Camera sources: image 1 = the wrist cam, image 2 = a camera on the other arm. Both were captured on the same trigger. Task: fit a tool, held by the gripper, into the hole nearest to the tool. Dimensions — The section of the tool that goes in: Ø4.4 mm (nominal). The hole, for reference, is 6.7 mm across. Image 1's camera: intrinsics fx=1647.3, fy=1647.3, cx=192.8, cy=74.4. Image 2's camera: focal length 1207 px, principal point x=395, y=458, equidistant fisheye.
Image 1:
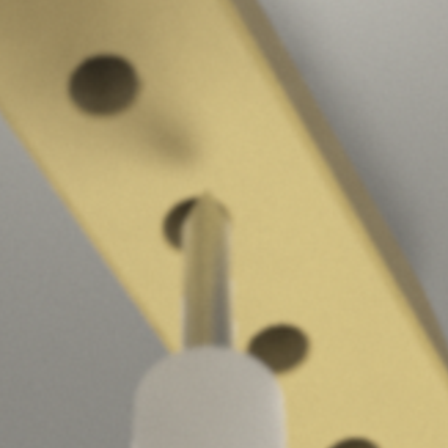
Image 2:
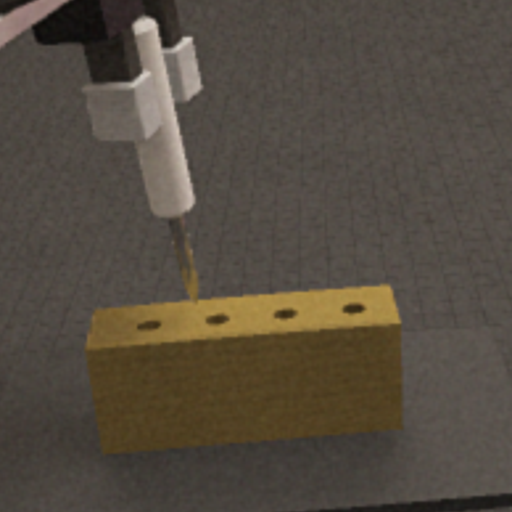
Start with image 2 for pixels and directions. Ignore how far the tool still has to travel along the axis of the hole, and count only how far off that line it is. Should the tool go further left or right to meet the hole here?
right
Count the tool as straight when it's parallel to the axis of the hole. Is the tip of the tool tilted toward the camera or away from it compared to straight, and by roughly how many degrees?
Away from the camera, 6°
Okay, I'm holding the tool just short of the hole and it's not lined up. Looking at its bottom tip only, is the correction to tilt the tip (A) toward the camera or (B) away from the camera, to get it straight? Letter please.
A
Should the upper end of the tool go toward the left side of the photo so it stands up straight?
No
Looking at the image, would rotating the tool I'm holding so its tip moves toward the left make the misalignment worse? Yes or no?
No
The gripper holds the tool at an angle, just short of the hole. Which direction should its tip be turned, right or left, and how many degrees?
Left, 6 degrees
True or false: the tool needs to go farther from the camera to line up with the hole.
False
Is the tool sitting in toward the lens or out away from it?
out
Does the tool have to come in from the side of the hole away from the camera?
Yes
